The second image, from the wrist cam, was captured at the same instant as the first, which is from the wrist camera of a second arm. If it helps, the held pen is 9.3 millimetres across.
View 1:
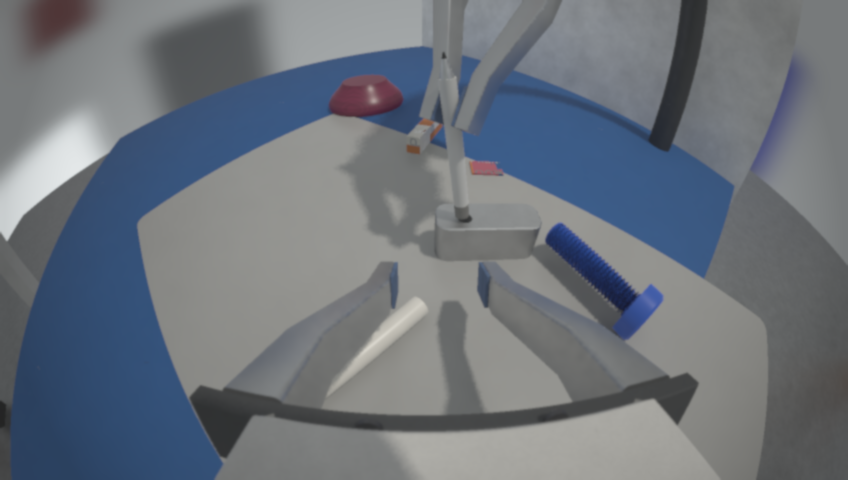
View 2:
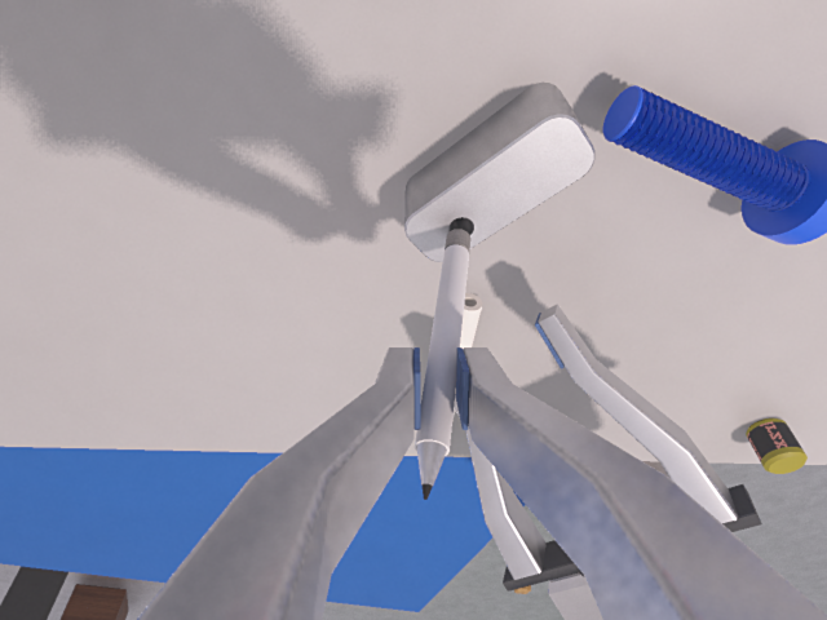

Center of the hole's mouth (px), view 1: (465, 218)
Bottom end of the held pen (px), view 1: (462, 215)
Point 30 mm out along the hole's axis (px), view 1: (469, 180)
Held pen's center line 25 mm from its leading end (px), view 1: (459, 183)
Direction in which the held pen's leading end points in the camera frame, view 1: [0.15, 0.73, 0.67]
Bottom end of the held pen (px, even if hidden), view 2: (458, 237)
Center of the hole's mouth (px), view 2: (461, 228)
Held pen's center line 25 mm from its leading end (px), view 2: (453, 282)
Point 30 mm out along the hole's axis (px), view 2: (467, 277)
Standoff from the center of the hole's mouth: 2.9 mm
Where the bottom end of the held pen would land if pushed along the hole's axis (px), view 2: (458, 232)
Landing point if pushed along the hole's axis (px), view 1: (461, 219)

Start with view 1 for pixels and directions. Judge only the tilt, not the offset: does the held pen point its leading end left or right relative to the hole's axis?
Right

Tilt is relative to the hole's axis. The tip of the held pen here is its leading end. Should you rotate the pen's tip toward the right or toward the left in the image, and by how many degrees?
Toward the left, 9°

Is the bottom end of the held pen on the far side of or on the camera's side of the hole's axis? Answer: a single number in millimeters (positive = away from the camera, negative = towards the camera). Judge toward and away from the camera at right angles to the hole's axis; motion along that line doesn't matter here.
-1.3

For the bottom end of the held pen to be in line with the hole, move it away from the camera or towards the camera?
Away

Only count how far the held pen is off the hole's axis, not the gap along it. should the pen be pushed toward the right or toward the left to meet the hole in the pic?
toward the right

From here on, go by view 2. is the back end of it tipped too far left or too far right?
left

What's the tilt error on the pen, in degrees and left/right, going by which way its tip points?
8° right
